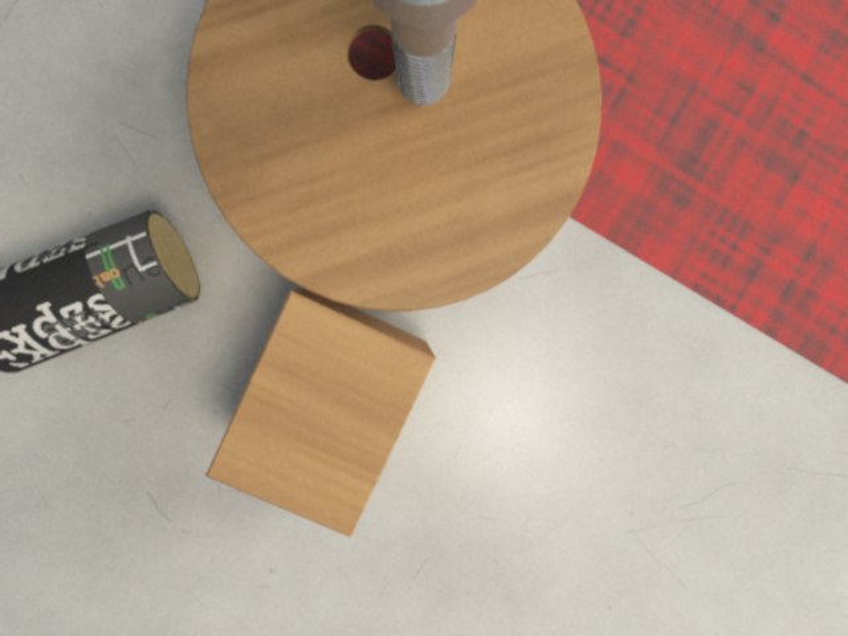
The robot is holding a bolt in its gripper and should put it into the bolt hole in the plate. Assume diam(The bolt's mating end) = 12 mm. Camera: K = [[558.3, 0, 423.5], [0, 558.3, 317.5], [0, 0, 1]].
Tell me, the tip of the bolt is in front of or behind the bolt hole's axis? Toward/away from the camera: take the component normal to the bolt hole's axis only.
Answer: In front
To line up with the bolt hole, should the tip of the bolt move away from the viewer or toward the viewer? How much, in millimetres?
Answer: 5.8 mm away
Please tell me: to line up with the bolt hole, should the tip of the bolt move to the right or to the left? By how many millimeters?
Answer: 11.5 mm left
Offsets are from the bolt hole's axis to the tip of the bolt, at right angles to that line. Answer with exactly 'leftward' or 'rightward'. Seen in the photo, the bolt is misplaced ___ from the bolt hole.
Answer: rightward
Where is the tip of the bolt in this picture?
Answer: (424,79)
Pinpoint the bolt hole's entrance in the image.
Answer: (374,52)
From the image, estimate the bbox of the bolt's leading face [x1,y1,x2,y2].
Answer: [398, 53, 449, 106]
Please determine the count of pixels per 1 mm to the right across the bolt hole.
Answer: 4.4
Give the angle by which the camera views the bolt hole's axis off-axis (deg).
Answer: 21
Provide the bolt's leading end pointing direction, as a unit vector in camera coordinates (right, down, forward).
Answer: [0.00, -0.07, 1.00]
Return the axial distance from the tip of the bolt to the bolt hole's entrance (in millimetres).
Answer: 2.2
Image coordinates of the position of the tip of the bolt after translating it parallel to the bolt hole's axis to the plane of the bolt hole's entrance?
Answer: (423,83)
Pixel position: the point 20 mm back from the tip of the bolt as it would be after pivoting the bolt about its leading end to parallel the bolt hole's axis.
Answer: (430,43)
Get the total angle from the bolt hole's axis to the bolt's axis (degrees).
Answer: 4
